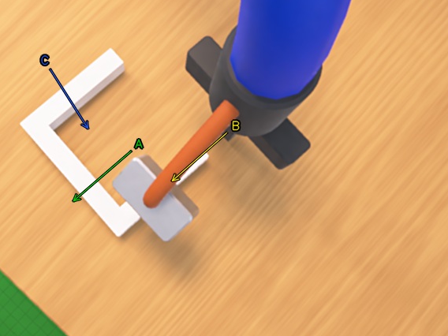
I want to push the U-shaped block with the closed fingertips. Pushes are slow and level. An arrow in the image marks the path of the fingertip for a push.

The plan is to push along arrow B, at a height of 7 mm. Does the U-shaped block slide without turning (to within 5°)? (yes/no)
no
